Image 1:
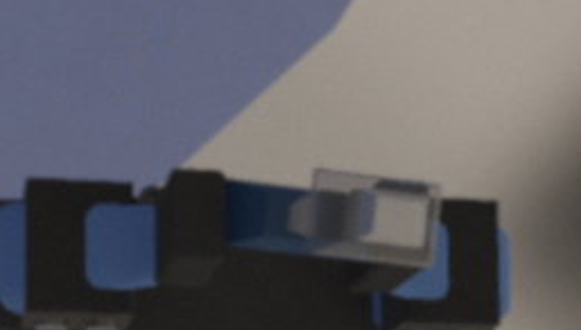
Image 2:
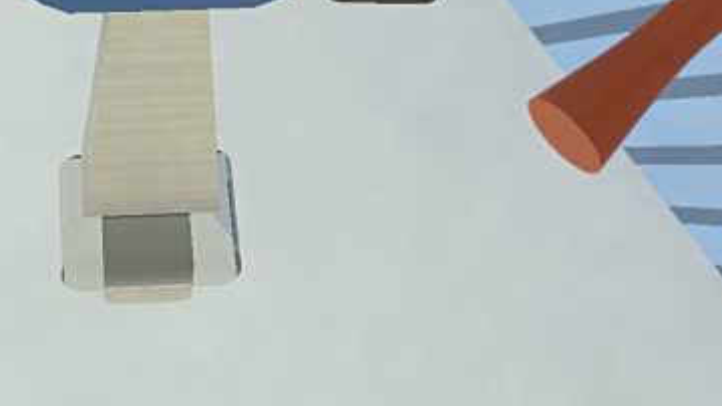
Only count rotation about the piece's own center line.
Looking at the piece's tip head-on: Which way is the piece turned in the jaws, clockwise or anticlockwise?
clockwise
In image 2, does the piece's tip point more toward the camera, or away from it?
away
